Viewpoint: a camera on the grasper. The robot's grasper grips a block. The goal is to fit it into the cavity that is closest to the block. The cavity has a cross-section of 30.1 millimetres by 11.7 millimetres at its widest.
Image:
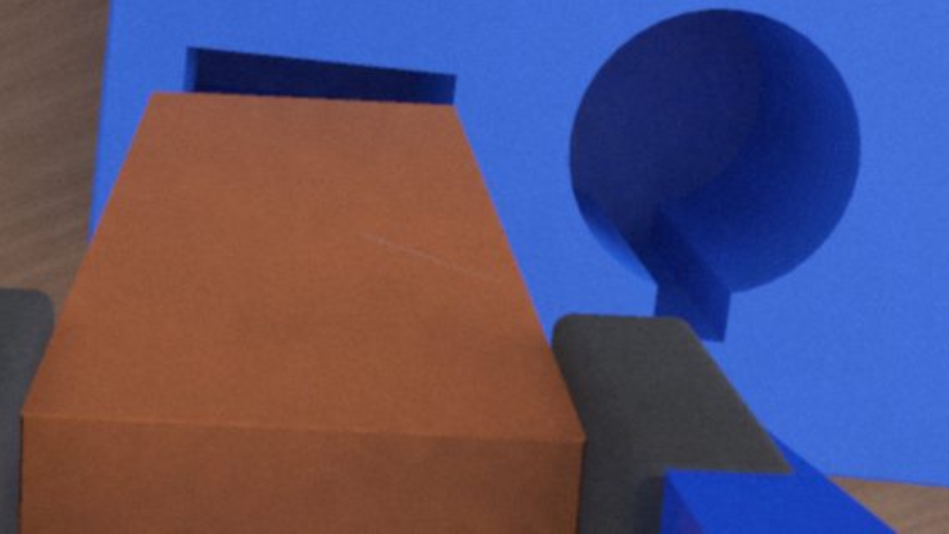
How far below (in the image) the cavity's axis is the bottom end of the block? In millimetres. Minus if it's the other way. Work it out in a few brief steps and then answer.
Tip at (301, 152), cavity at (316, 112)
Gap along the axis ≈ 24.3 mm
Pushed straight in, it lands at (299, 106)
Its miss has a component of 5.5 px up in the image
Scale that way ≈ 8.86 px/mm
Offset = 5.5 / 8.86 = 0.6 mm
Answer: -0.6
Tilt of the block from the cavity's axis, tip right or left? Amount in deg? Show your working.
Tip at (301, 152)
50 mm back along its center line: (300, 319)
If it were straight, that would be at (307, 303)
The difference has a component of 7.5 px left
At about 14.22 px/mm, that's 7.5 / 14.22 = 0.5 mm
Its rear end leans asin(0.5 / 50) = 1° that way, so its tip points right
Answer: right, 1 degree
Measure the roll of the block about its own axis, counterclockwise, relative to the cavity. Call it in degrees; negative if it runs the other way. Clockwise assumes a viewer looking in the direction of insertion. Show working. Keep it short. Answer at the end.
Across its tip, its midline runs from (150, 145) to (450, 160)
Matched to the cavity, that would run from (151, 137) to (449, 168)
So it's rolled about 3° counterclockwise
Answer: 3
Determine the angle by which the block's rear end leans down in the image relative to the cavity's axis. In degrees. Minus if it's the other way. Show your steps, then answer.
Tip at (301, 152)
50 mm back along its center line: (300, 319)
If it were straight, that would be at (307, 303)
The difference has a component of 15.8 px down in the image
At about 13.71 px/mm, that's 15.8 / 13.71 = 1.2 mm
Its rear end leans asin(1.2 / 50) = 1° that way, so its tip points up in the image
Answer: 1
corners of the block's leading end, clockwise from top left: (152, 90), (454, 105), (447, 214), (149, 199)
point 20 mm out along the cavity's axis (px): (320, 149)
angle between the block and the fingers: 1 degree
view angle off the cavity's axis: 11 degrees
